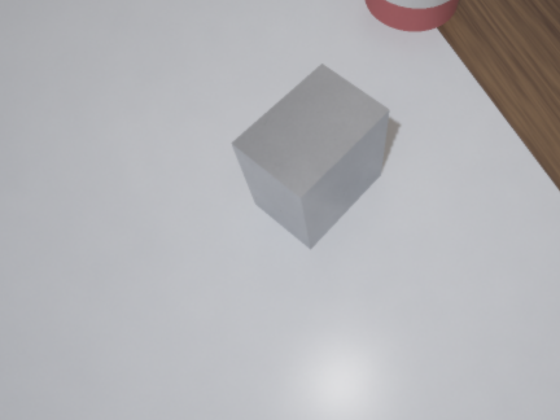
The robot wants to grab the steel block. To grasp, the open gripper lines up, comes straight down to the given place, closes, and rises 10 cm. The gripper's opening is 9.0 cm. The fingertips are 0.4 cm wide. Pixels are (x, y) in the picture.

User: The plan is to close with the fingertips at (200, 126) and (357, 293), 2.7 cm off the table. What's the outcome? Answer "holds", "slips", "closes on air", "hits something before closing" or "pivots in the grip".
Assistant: slips
